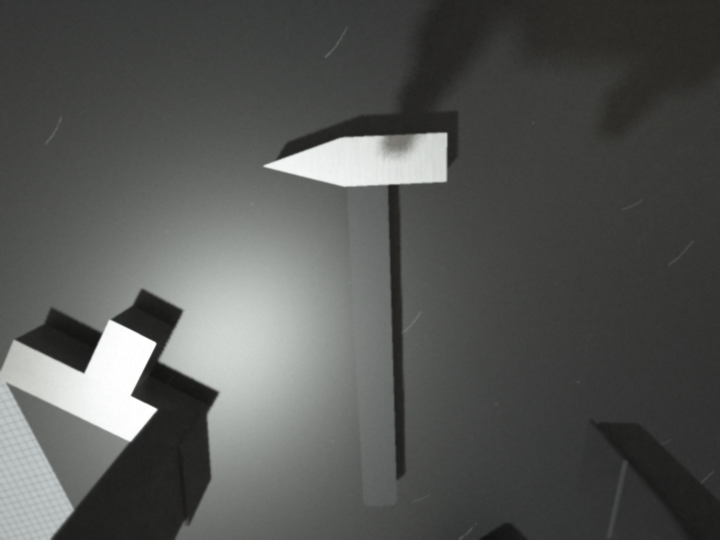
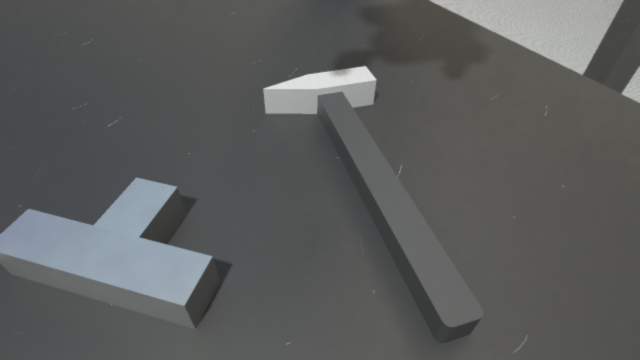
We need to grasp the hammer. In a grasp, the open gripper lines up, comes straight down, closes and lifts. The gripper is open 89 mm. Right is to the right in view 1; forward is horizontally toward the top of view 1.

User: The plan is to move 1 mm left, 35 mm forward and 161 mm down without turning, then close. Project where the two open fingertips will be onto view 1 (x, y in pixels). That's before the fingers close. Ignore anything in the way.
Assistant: (297, 212) and (451, 217)

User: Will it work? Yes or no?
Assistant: Yes
